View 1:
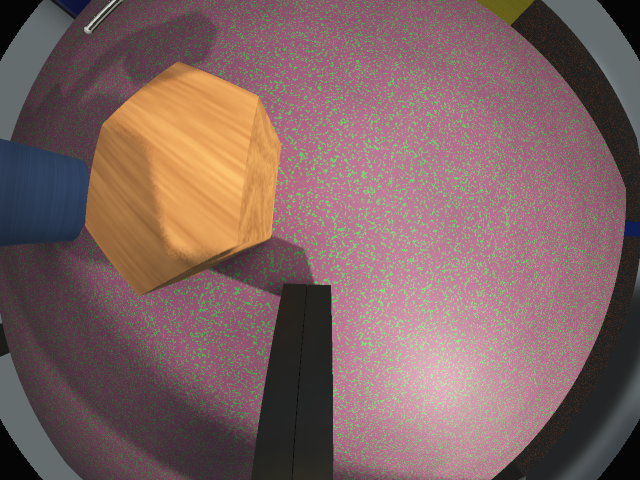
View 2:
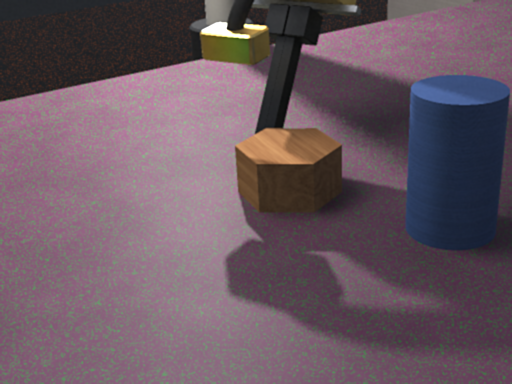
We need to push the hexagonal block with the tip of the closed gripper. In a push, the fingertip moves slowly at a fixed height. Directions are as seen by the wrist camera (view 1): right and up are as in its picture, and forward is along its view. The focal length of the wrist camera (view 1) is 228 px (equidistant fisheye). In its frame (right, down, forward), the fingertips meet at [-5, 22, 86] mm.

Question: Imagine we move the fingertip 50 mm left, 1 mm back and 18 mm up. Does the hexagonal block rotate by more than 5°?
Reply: Yes.
